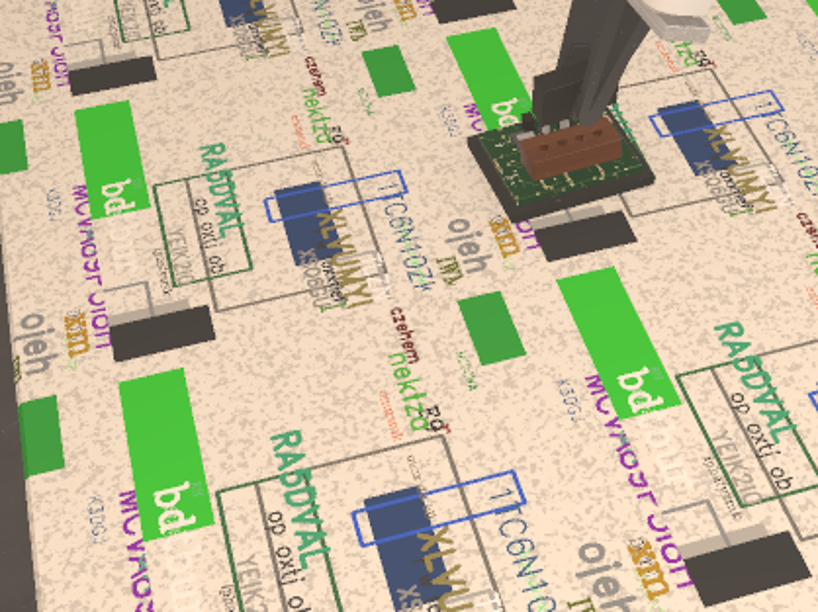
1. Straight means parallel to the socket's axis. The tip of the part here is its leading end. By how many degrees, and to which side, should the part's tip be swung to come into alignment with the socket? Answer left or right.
4 degrees, right

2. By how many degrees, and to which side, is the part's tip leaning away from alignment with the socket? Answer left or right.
4 degrees, left

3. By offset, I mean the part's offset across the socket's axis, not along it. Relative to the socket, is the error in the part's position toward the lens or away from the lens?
Toward the lens

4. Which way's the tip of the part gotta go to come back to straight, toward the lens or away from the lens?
Toward

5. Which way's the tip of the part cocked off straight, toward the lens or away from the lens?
Away

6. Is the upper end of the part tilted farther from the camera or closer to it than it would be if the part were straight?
closer
